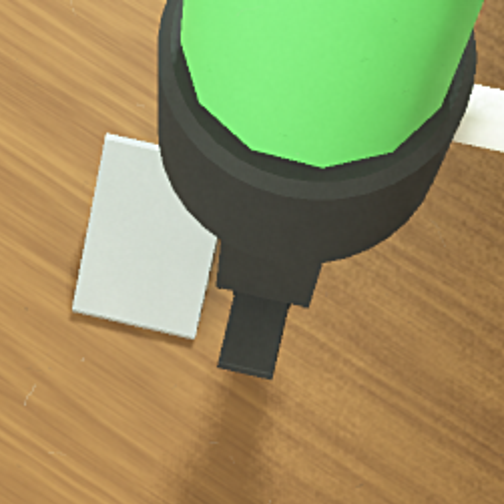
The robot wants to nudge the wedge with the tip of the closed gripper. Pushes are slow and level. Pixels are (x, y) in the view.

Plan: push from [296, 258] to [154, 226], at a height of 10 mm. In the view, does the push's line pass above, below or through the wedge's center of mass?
Through it

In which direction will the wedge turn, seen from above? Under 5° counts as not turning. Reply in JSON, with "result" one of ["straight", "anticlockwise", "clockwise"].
{"result": "straight"}
